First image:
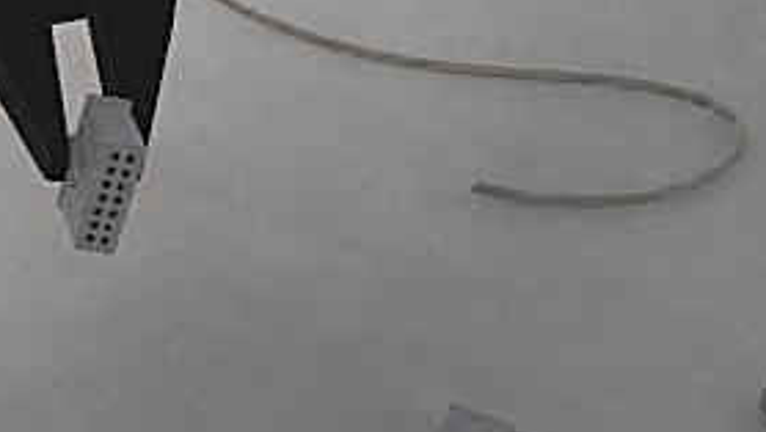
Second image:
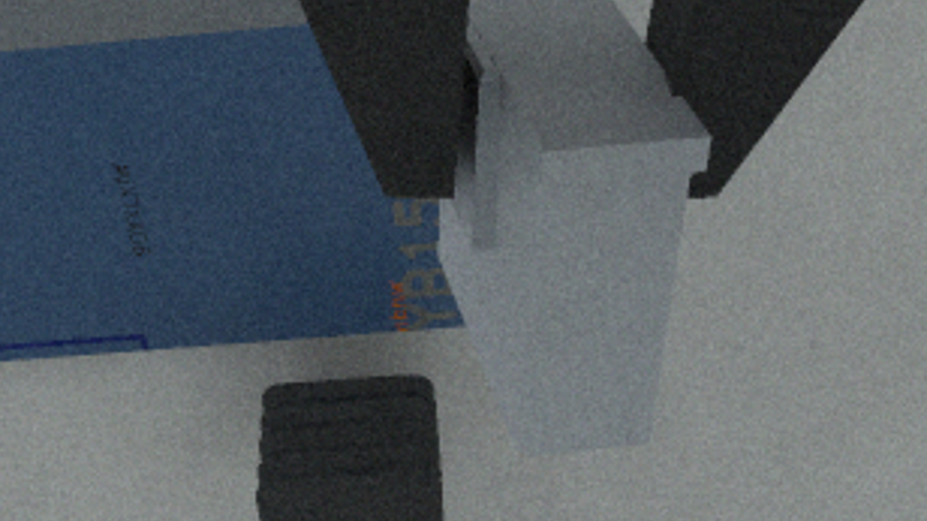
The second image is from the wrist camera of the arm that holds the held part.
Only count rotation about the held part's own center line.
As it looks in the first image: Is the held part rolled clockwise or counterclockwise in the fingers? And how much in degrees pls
clockwise, 10 degrees
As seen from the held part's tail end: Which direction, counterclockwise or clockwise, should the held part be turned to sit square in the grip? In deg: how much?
clockwise, 10 degrees
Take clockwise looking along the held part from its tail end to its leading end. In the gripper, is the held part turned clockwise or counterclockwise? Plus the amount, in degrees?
counterclockwise, 10 degrees
